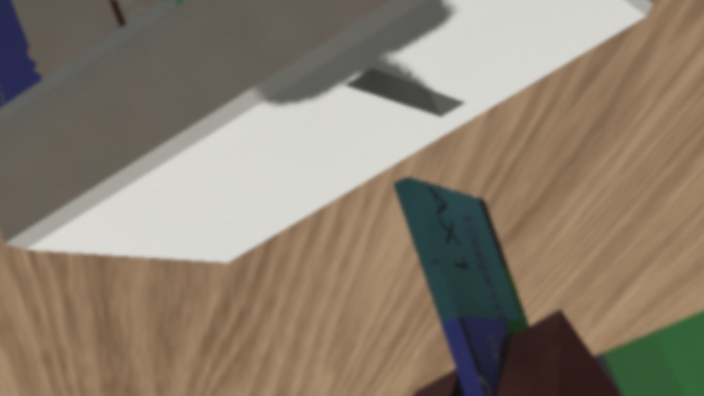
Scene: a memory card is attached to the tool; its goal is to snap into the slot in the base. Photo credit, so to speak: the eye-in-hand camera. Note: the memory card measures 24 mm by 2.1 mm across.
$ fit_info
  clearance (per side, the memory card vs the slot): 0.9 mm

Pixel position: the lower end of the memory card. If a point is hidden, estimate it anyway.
(441, 191)
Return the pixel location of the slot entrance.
(409, 94)
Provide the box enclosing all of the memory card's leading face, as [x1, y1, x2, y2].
[392, 175, 484, 204]
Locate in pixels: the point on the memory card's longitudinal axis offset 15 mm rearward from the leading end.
(483, 311)
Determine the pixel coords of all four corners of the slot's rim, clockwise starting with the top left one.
(343, 85), (372, 68), (466, 102), (441, 117)
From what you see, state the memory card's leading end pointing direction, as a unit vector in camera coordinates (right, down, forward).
[-0.34, -0.92, 0.20]
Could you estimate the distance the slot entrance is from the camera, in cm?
16.3 cm
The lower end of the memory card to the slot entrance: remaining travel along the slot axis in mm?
13 mm
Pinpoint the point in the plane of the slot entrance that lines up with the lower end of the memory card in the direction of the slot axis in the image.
(398, 95)
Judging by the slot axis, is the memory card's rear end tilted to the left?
Yes
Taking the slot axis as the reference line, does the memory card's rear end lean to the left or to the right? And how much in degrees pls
5° left
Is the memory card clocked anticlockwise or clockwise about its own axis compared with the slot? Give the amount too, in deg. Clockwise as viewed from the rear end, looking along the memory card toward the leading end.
3° clockwise
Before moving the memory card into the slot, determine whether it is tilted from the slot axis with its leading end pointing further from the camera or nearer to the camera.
Nearer
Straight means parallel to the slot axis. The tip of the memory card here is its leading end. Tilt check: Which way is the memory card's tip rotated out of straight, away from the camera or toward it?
The tip is rotated 2° toward the camera.
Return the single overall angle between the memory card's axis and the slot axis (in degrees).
5
